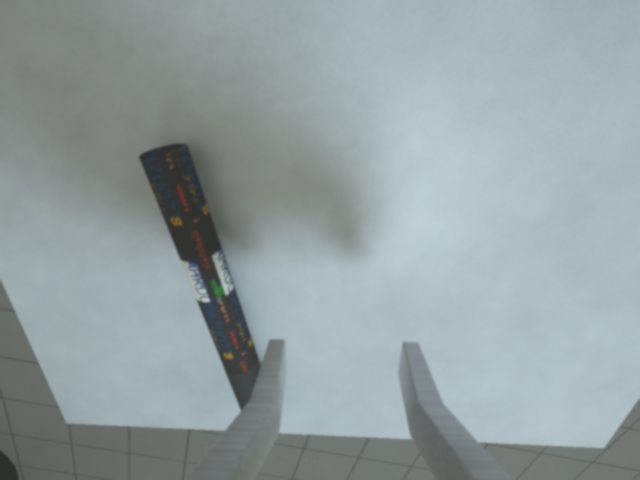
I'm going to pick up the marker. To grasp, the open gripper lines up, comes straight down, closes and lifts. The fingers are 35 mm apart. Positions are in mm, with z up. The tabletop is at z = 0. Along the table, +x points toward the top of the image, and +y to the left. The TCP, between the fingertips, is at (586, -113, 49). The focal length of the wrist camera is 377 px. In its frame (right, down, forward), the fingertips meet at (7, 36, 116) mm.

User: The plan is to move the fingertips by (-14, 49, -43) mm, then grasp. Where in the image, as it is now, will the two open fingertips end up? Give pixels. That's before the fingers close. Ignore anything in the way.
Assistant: (182, 302) and (263, 303)

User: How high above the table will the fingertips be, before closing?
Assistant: 6 mm

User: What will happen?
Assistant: It's held firmly, and lifts cleanly.

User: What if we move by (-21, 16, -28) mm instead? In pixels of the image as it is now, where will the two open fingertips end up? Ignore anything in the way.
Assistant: (256, 338) and (343, 340)

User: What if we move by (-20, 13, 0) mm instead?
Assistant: (249, 397) and (354, 400)

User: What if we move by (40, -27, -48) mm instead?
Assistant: (368, 177) and (465, 178)
